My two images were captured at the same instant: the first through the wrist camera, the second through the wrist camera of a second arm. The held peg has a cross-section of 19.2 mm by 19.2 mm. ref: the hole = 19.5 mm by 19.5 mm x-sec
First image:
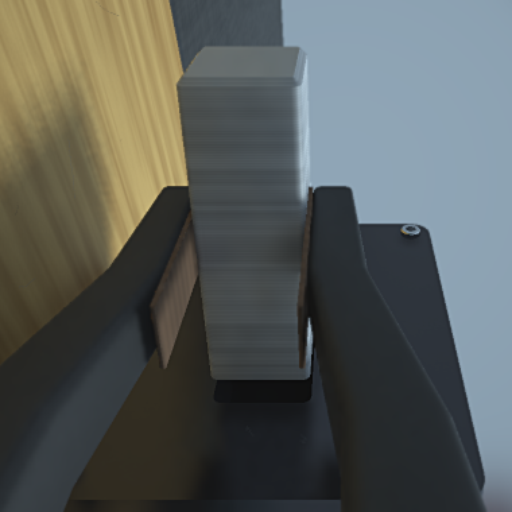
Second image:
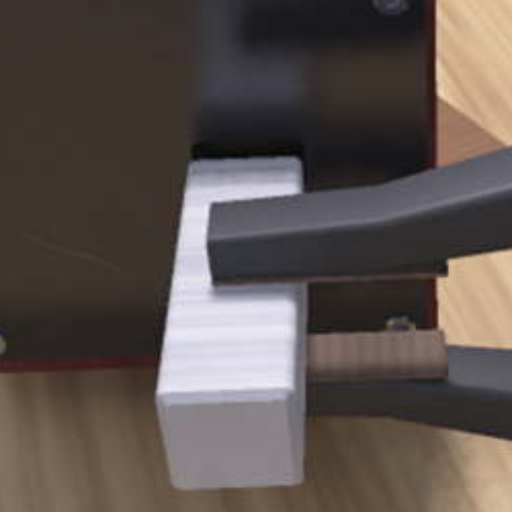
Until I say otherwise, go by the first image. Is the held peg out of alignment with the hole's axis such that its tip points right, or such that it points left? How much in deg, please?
0 degrees
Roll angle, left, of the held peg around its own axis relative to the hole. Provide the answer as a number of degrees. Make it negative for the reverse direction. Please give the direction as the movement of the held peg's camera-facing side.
0
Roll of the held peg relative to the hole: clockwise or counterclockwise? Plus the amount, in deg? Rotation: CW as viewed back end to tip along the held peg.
0 degrees
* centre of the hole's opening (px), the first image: [266, 367]
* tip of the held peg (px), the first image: [265, 350]
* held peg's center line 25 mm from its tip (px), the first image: [258, 247]
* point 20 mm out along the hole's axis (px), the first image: [261, 289]
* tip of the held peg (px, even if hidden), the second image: [250, 202]
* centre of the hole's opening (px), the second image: [251, 187]
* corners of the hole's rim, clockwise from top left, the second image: [189, 142], [302, 137], [310, 231], [203, 235]
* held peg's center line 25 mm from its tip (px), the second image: [243, 290]
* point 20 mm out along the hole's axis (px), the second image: [246, 254]
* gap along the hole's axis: 4.6 mm
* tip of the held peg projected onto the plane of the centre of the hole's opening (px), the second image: [251, 187]
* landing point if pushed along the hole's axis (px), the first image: [266, 367]
